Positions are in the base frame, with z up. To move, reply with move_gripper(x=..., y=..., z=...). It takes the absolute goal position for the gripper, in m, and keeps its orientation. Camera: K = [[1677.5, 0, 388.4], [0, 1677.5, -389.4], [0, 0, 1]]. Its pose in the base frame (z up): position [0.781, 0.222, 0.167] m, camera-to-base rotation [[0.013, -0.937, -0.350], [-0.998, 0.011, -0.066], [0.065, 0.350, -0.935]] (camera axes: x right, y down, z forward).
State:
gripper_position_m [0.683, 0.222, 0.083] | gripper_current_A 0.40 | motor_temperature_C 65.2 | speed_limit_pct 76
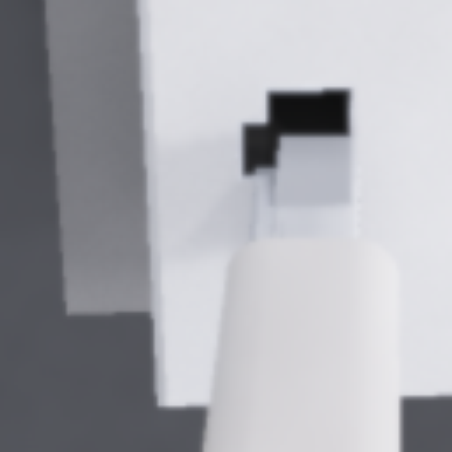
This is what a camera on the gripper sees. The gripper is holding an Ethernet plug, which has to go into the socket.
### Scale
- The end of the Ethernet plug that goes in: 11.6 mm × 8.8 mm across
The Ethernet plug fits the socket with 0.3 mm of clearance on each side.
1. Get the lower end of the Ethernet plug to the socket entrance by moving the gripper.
move_gripper(x=0.686, y=0.223, z=0.081)
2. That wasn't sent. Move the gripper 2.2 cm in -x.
move_gripper(x=0.661, y=0.222, z=0.083)
